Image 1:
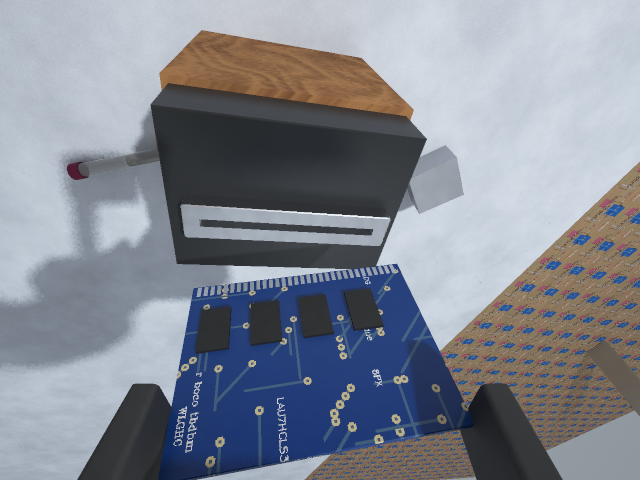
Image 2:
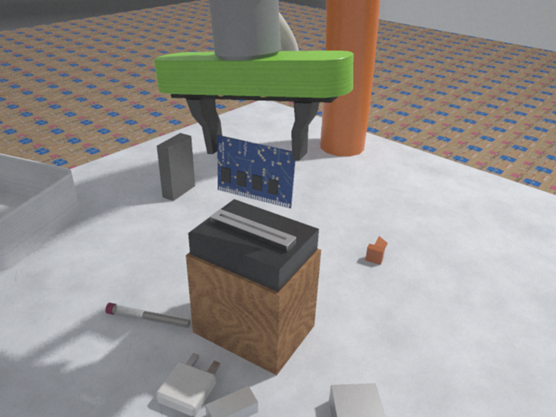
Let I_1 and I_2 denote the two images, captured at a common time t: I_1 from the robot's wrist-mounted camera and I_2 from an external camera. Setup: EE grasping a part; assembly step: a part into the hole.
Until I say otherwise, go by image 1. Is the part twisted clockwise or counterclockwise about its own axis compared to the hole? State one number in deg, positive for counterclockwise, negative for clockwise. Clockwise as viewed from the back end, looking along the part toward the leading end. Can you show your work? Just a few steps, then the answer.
Across its leading end, its midline runs from [198, 288] to [393, 265]
Matched to the hole, that would run from [195, 276] to [389, 276]
So it's rolled about 10° counterclockwise
Final answer: 10
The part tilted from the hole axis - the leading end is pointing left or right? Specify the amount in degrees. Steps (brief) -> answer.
Leading end at [299, 276]
50 mm back along its center line: [325, 452]
If it were straight, that would be at [317, 454]
The difference has a component of 8.0 px right
At about 4.81 px/mm, that's 8.0 / 4.81 = 1.7 mm
Its back end leans asin(1.7 / 50) = 2° that way, so its leading end points left
Final answer: left, 2°
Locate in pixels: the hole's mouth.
[290, 227]
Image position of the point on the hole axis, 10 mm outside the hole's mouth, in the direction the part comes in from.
[292, 244]
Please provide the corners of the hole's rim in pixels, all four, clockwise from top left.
[199, 219], [373, 229], [371, 235], [199, 226]
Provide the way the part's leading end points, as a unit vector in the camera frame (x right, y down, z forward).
[-0.16, -0.64, 0.75]
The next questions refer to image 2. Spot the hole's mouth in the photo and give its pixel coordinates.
[251, 226]
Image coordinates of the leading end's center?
[253, 198]
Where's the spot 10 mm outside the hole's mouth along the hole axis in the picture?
[251, 216]
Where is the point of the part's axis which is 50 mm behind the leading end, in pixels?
[255, 143]
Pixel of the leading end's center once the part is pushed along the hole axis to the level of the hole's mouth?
[253, 225]
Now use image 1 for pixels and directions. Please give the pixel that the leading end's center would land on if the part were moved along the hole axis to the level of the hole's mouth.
[293, 225]
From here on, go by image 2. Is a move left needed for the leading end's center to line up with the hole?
yes
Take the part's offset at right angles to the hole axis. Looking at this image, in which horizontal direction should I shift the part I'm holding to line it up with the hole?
To the left.
